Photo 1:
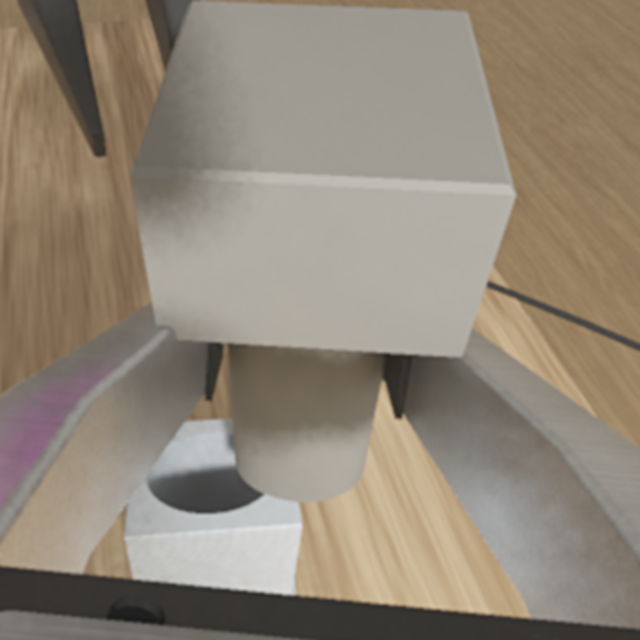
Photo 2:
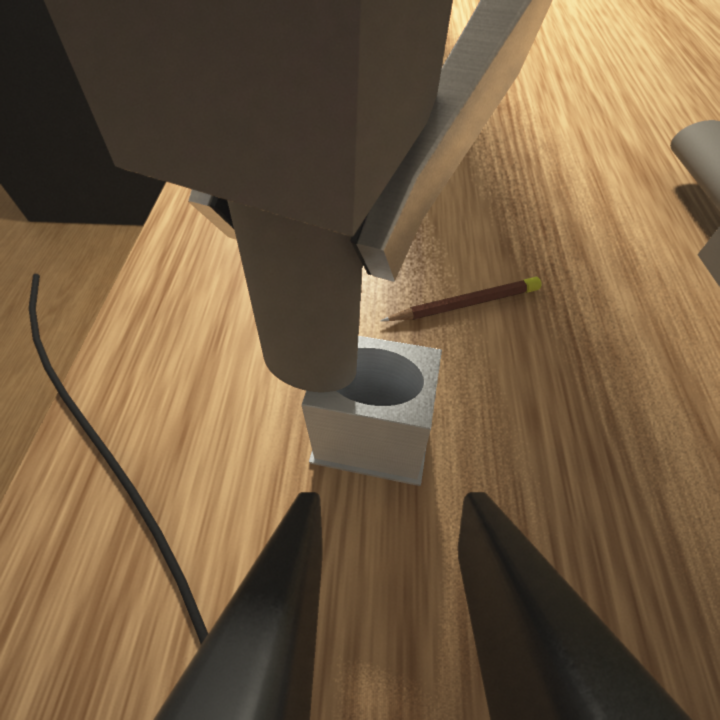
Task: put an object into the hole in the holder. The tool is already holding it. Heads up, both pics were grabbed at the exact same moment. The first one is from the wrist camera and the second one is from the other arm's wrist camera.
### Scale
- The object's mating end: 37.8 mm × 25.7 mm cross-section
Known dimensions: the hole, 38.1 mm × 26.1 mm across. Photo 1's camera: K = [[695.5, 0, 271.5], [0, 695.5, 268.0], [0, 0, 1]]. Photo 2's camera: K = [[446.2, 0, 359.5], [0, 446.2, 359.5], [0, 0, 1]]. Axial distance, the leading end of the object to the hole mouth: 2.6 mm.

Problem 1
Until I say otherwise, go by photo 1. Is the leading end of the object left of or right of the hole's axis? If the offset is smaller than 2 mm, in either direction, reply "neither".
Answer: right
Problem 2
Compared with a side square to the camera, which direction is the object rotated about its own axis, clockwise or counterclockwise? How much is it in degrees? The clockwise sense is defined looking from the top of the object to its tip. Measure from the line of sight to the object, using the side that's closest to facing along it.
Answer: counterclockwise, 1 degree
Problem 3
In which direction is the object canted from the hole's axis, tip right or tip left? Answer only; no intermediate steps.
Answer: right
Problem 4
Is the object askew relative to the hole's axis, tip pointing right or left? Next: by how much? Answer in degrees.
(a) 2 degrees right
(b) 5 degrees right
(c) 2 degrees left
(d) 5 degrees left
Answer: a
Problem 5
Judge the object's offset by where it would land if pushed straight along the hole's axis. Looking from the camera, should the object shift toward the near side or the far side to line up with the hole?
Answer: Near side
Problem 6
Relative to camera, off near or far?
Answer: Far
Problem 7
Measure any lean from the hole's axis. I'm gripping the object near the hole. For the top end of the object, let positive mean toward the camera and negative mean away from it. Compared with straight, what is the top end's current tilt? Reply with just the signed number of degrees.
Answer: 2
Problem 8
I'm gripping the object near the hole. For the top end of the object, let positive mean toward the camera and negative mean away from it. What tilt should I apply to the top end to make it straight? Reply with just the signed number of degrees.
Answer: -2
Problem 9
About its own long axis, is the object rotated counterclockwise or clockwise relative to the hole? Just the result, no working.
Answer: clockwise
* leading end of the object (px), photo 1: [299, 460]
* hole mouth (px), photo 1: [212, 471]
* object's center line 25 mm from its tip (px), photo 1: [302, 413]
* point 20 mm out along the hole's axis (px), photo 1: [210, 433]
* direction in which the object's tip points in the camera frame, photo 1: [0.00, 0.69, 0.72]
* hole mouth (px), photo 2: [374, 375]
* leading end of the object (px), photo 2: [309, 361]
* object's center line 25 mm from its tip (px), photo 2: [305, 318]
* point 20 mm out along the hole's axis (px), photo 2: [375, 344]
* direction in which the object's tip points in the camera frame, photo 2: [-0.04, 0.59, 0.81]
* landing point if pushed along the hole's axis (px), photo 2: [310, 365]
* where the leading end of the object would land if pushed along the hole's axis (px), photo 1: [298, 464]
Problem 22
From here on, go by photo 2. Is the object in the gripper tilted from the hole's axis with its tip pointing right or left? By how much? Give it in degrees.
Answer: left, 3 degrees
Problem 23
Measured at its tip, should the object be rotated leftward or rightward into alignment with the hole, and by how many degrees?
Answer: Rightward, 3°
